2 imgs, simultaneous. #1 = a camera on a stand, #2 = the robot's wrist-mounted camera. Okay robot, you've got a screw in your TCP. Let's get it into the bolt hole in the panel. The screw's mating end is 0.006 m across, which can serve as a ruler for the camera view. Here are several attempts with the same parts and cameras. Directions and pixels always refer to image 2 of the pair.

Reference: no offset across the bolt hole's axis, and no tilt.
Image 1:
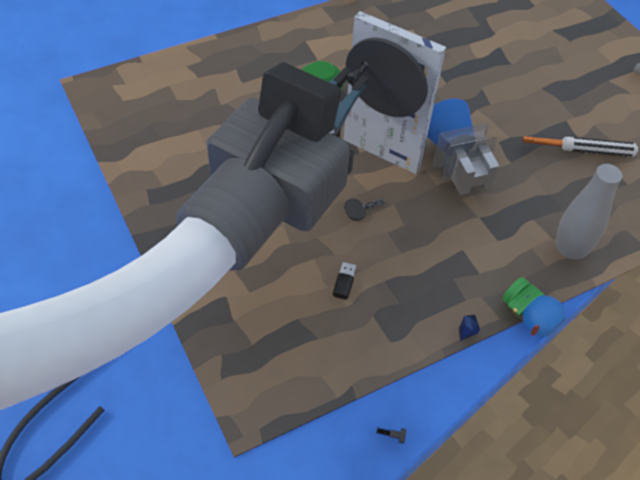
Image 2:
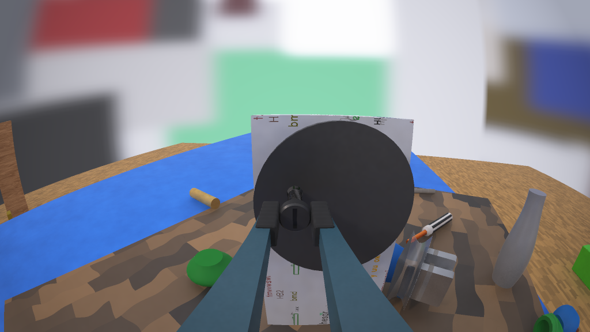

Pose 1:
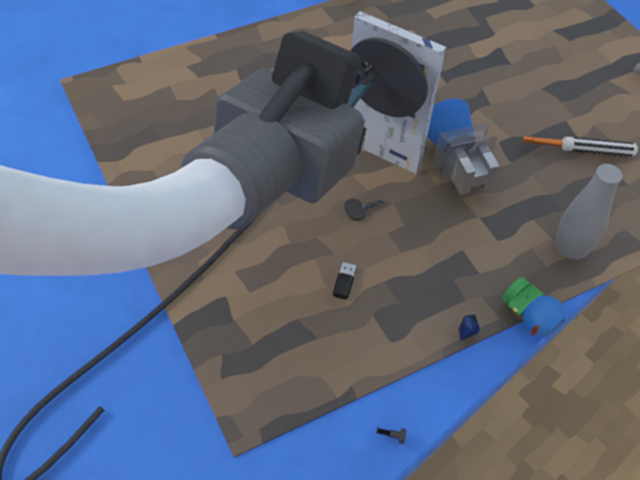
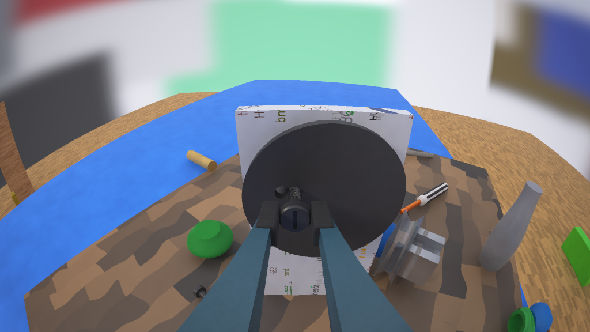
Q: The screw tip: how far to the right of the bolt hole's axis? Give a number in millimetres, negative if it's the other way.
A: 5.3
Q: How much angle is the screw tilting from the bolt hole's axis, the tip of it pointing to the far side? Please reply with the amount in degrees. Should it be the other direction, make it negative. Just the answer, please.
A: 9.5
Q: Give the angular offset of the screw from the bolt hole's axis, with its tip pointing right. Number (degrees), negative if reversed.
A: 0.4
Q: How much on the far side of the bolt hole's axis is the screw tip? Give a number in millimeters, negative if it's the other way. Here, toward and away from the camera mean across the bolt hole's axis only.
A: -0.9
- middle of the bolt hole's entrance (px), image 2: [282, 193]
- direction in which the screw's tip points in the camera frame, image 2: [0.00, -0.34, 0.94]

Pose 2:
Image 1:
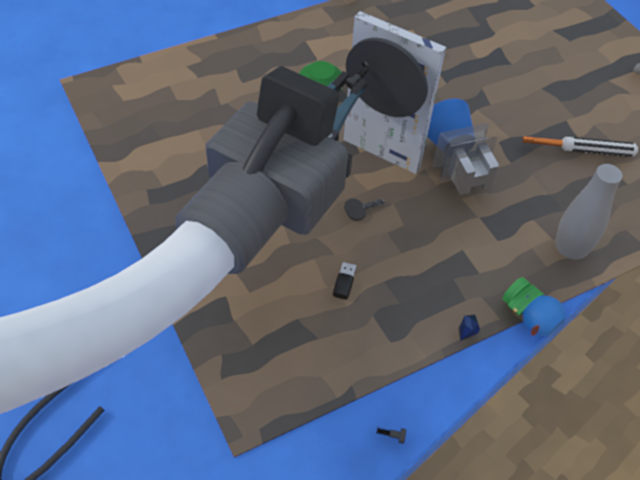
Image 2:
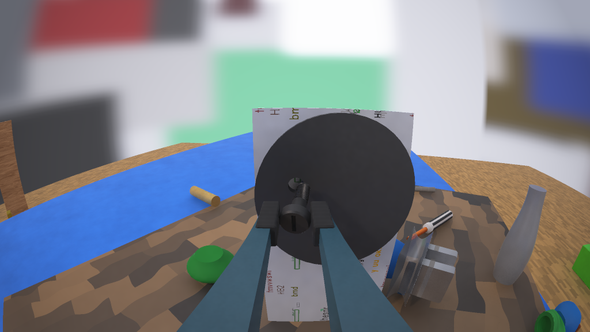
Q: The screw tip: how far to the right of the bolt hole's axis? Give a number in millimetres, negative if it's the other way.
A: 3.3
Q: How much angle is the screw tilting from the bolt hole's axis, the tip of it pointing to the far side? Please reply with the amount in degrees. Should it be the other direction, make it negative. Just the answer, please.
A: -14.5
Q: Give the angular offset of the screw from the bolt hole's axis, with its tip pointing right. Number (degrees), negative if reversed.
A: 12.0
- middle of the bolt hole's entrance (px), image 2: [296, 185]
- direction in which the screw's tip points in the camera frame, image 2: [0.19, -0.50, 0.85]

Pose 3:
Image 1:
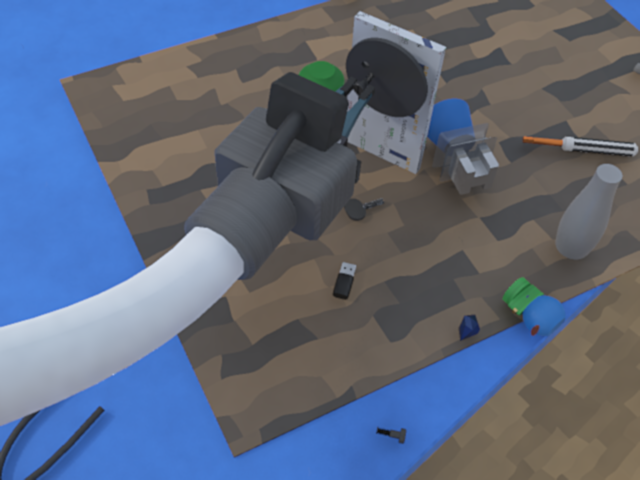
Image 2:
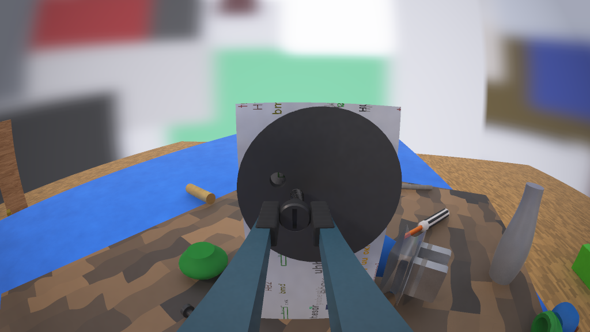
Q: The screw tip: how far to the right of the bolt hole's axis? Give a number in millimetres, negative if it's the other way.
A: 8.9
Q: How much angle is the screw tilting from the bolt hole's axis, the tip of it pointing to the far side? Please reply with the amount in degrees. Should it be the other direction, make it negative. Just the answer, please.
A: 0.0
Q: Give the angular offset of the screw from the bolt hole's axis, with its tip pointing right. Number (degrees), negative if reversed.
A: 2.7
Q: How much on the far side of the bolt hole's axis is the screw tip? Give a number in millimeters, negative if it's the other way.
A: 5.0
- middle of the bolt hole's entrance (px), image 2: [277, 180]
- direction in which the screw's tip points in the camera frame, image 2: [0.05, -0.27, 0.96]

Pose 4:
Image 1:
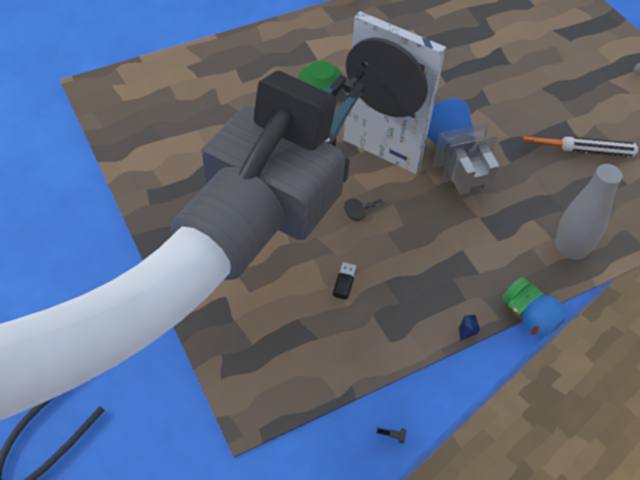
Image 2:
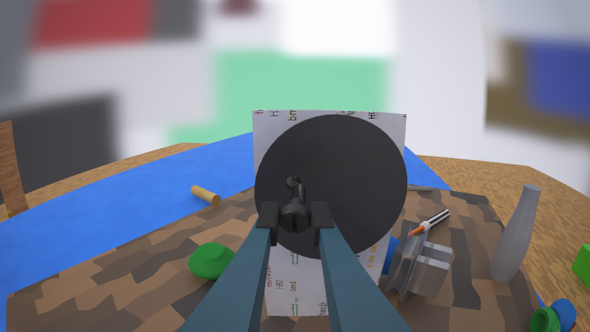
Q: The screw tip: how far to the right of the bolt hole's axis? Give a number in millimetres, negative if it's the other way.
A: 2.4
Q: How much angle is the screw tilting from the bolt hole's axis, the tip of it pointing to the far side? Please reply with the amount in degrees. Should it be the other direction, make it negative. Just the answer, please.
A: -13.2
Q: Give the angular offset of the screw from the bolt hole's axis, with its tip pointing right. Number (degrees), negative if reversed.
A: 5.4
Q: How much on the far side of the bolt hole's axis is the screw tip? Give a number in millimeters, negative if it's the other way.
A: -0.7
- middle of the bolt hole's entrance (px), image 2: [293, 182]
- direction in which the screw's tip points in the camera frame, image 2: [0.09, -0.48, 0.88]
